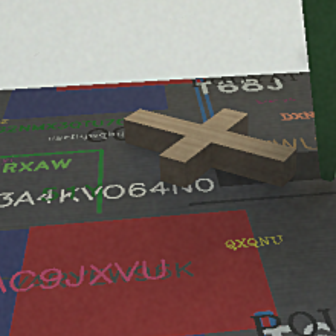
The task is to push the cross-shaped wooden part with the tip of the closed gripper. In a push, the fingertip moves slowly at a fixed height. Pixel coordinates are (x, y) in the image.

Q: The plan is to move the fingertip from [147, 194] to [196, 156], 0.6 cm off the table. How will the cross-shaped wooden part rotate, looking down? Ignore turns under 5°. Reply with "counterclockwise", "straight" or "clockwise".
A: straight
